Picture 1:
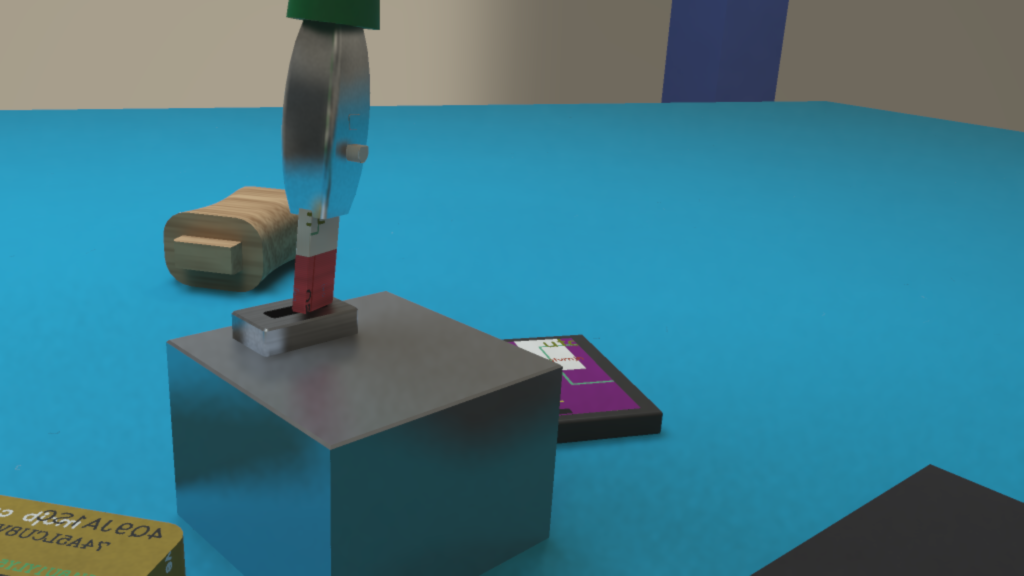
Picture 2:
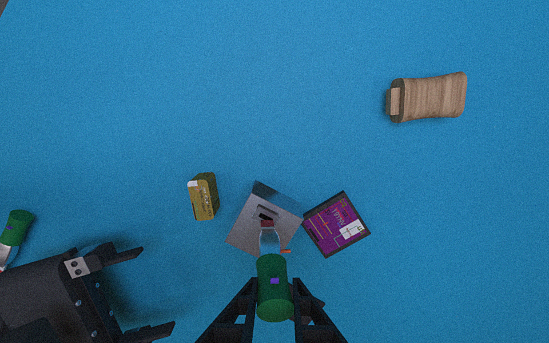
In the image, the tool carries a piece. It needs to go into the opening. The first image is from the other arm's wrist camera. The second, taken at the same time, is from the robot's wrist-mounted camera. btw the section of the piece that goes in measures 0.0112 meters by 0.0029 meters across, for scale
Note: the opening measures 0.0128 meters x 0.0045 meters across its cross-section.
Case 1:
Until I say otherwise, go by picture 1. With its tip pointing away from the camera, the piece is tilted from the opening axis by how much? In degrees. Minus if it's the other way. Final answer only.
-3
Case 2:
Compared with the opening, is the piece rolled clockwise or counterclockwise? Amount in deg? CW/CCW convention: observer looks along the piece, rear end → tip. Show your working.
Across its tip, its midline runs from (306, 305) to (319, 308)
Matched to the opening, that would run from (309, 304) to (316, 308)
So it's rolled about 27° counterclockwise
=> Counterclockwise, 27°
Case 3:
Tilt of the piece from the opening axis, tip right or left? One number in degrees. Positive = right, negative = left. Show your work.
Tip at (312, 306)
50 mm back along its center line: (332, 47)
If it were straight, that would be at (309, 46)
The difference has a component of 22.7 px right
At about 5.59 px/mm, that's 22.7 / 5.59 = 4.1 mm
Its rear end leans asin(4.1 / 50) = 5° that way, so its tip points left
=> -5
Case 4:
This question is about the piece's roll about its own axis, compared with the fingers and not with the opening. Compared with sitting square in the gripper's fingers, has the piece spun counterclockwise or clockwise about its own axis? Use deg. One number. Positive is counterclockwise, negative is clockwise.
-3
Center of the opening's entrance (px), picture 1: (295, 309)
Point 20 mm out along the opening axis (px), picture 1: (294, 210)
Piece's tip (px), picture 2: (266, 221)
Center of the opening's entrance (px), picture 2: (265, 217)
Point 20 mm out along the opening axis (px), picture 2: (264, 229)
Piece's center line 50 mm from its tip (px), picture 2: (270, 259)
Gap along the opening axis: 0.7 mm
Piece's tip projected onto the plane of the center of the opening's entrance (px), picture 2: (267, 221)
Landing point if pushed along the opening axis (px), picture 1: (312, 310)
